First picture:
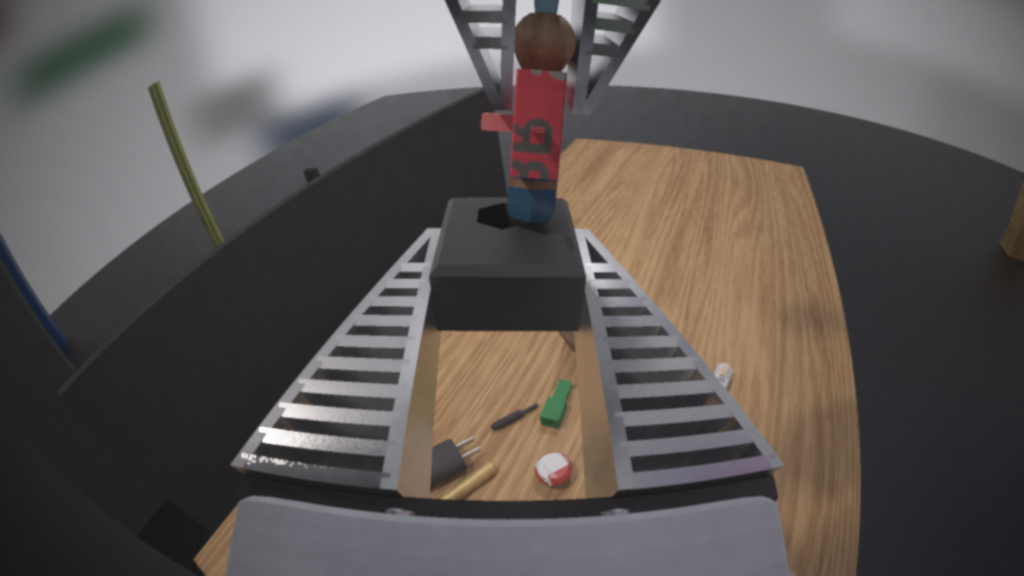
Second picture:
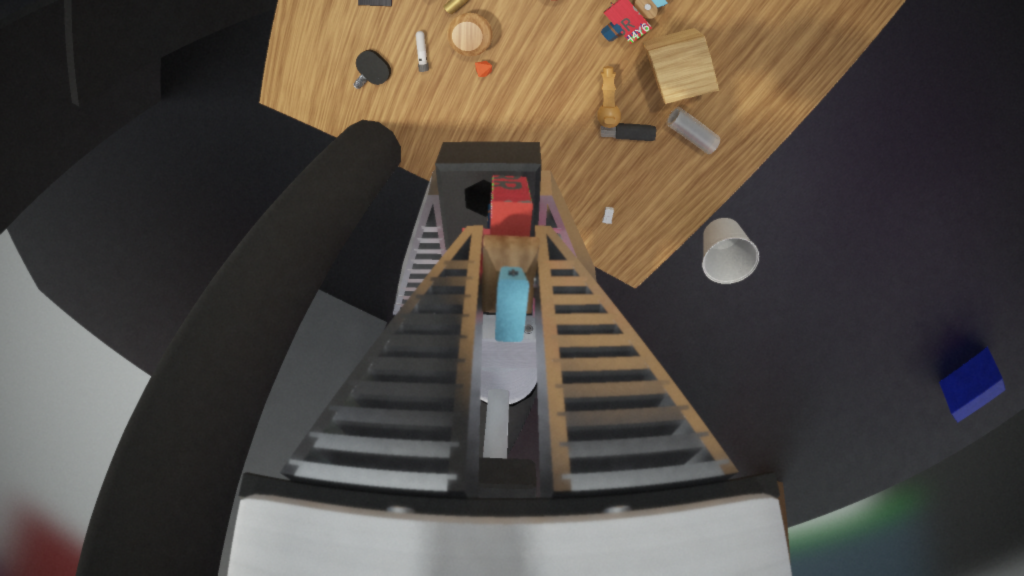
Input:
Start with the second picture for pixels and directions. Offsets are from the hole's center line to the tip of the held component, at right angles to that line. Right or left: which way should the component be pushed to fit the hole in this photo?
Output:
It should be pushed to the left.
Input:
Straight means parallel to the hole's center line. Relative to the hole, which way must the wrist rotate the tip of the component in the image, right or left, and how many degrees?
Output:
Right, 2 degrees
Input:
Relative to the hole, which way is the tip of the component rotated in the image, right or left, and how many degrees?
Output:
Left, 2 degrees
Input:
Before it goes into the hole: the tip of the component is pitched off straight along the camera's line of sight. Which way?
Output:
Away from the lens
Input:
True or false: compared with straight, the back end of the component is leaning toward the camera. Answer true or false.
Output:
true
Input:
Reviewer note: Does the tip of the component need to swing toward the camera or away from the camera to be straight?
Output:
The tip needs to swing 13° toward the camera.
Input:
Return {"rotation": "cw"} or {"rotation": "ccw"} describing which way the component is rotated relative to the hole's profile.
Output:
{"rotation": "cw"}
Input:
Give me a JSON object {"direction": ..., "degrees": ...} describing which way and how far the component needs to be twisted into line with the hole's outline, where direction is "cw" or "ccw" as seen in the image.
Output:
{"direction": "ccw", "degrees": 4}
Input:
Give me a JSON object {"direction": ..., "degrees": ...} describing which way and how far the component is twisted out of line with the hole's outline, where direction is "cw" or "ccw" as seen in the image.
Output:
{"direction": "cw", "degrees": 4}
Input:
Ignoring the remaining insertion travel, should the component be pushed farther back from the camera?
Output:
No.
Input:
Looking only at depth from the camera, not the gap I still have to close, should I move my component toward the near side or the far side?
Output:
Toward the near side.
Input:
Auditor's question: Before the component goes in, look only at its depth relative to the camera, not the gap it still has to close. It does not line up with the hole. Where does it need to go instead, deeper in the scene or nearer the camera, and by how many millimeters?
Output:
Nearer the camera, 3.7 mm
